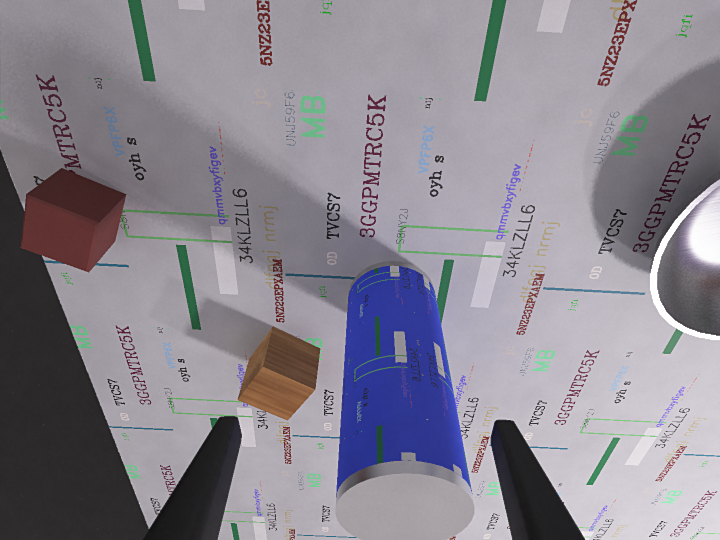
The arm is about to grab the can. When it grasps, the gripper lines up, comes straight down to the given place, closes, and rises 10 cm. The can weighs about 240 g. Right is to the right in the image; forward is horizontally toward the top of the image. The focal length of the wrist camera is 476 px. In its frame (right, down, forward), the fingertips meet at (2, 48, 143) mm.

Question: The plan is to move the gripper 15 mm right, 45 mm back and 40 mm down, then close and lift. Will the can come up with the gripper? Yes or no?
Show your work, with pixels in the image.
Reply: Open fingertips: (312, 415) and (491, 417)
Their height above the table: 100 mm
Way in: clear.
The fingers overlap it by 34 mm from their tips.
Width at the pads: 50 mm
Once gripped, the pads press on it about 15° from head-on.
Weight: about 240 g
Center of mass: (396, 380), 14 mm horizontally from the middle of where it's gripped
The pads can hold that.
Answer: Yes

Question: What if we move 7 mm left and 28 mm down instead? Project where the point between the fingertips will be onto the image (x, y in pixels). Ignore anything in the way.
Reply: (347, 360)

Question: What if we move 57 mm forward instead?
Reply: (367, 275)

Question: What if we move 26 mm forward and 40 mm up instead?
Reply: (365, 514)

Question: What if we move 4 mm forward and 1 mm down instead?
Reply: (365, 417)

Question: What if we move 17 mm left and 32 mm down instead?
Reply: (319, 351)

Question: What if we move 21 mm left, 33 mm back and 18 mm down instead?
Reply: (309, 441)

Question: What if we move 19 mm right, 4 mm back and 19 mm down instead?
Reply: (421, 387)

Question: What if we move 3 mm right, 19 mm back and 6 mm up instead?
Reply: (374, 482)
